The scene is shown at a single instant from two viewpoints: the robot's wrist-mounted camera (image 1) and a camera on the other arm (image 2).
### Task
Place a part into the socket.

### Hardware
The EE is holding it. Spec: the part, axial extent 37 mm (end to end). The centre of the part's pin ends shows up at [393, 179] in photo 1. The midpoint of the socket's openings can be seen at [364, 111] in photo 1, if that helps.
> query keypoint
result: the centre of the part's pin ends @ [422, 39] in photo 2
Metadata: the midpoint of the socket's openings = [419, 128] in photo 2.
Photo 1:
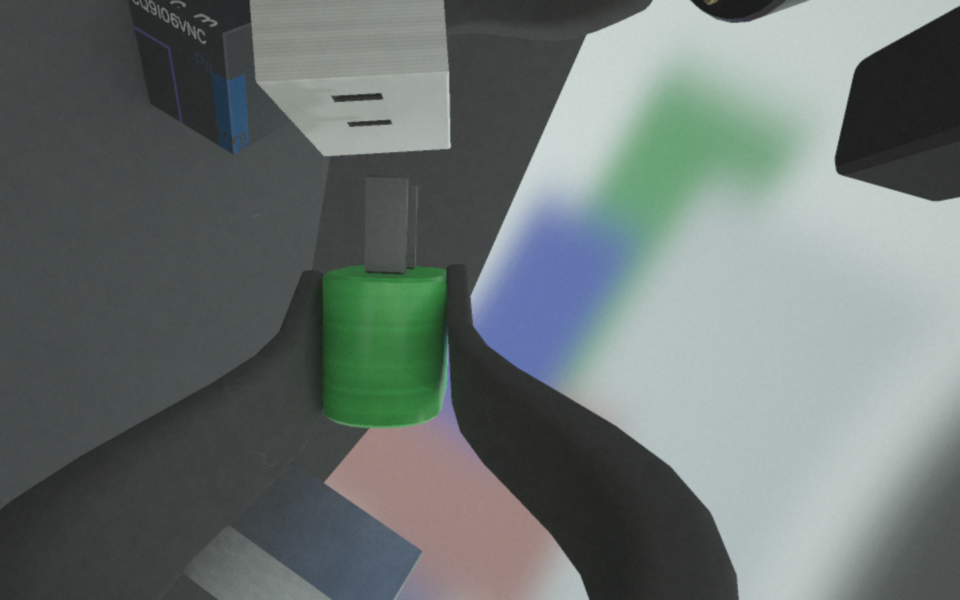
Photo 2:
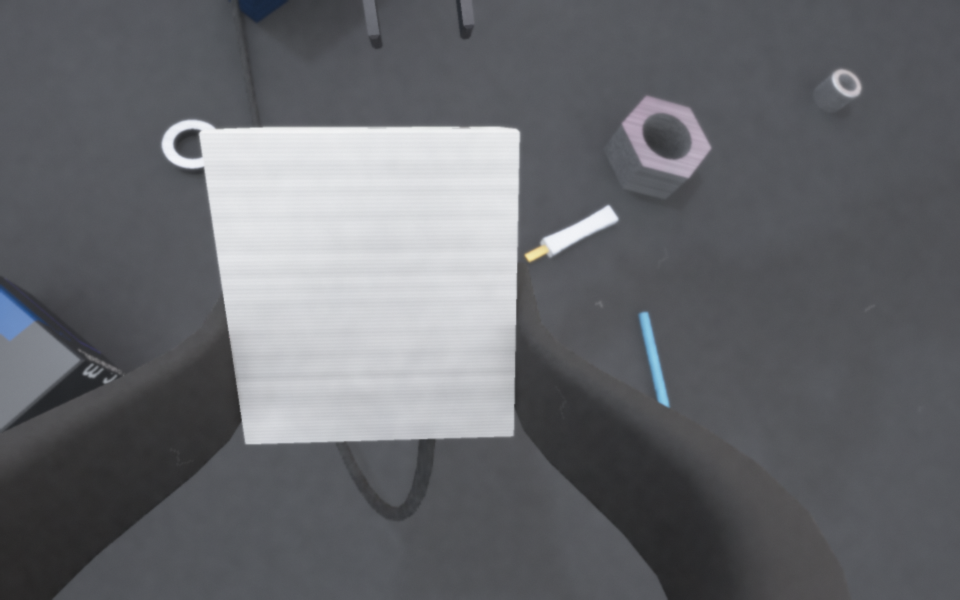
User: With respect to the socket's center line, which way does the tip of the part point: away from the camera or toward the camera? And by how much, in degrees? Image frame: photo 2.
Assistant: Toward, 6 degrees

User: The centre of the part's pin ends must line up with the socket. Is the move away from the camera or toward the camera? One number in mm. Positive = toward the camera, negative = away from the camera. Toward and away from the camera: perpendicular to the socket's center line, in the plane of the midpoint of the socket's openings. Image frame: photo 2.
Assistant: -4.2

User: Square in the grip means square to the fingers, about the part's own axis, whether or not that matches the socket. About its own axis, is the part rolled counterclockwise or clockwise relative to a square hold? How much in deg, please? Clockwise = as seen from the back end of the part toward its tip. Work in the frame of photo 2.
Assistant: Counterclockwise, 3 degrees

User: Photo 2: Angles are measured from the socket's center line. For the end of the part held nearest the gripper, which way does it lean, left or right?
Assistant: left

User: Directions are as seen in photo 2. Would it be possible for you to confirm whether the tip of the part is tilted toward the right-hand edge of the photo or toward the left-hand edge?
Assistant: It is tilted toward the right-hand edge.

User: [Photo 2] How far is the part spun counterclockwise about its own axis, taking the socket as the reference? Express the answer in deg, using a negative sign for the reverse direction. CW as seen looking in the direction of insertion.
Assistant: 3

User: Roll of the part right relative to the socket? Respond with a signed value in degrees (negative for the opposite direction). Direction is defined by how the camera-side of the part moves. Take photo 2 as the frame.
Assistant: 3
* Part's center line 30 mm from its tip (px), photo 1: [390, 358]
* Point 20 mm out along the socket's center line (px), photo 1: [373, 231]
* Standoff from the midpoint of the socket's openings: 11.8 mm
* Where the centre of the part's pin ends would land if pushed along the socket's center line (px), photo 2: [424, 128]
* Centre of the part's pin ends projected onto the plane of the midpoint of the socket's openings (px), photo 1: [388, 107]

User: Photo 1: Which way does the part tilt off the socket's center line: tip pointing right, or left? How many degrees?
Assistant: Right, 5 degrees

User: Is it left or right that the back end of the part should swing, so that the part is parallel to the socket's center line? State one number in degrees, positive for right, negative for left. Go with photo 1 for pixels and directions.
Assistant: 5

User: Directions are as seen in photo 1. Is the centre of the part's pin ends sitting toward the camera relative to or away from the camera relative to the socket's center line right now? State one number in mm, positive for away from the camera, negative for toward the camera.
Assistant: -1.5

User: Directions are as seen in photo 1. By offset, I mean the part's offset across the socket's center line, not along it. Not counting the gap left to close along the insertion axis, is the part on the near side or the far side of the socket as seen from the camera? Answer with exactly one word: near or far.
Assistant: near
